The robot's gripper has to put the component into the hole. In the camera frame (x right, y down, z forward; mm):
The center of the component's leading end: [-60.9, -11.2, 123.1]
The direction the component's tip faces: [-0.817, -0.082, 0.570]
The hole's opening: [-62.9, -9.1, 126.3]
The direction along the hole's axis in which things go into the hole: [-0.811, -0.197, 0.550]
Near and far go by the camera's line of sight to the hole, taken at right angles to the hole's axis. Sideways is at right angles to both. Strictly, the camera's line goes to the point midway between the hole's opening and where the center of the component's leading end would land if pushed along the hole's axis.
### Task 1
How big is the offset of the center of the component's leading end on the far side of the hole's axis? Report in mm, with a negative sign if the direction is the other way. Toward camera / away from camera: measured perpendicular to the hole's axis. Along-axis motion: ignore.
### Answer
-2.0
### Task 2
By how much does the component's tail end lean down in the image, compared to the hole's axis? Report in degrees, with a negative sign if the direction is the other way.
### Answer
-6
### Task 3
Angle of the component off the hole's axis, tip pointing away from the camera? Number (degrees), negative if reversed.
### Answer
2
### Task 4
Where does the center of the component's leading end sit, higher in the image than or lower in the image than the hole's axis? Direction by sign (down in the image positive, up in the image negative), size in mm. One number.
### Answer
-2.3
